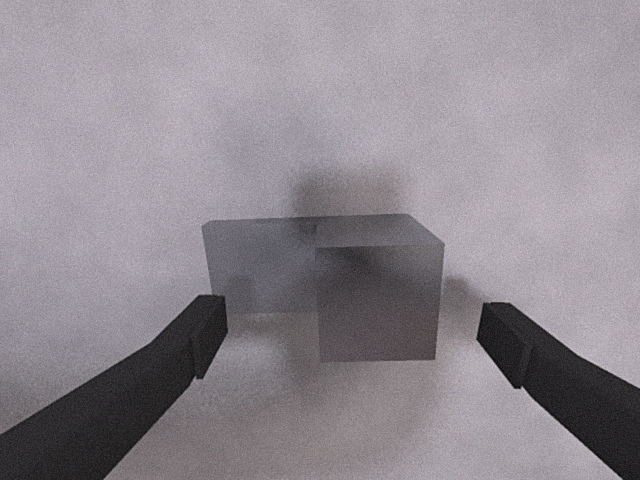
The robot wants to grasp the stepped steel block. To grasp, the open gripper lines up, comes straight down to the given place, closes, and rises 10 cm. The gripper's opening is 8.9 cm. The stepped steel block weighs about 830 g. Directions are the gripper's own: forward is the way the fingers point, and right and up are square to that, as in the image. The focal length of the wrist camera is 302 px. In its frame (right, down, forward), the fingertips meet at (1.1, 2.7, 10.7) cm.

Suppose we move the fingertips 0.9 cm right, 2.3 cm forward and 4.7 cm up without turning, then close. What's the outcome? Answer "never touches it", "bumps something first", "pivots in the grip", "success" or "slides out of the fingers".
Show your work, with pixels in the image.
Open fingertips: (260, 175) and (494, 179)
Their height above the table: 2.0 cm
Way in: clear.
Between the pads: nothing. They close 1.0 cm to the side of it.
Answer: never touches it

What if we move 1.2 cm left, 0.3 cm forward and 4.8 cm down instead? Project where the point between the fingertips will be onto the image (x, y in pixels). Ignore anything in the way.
(316, 415)

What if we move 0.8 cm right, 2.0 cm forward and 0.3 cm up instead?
(368, 285)

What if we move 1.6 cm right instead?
(396, 318)

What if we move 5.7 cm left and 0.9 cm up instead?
(190, 289)

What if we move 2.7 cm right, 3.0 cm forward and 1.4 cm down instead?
(404, 311)

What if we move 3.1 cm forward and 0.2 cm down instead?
(346, 283)

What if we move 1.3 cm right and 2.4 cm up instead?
(393, 255)
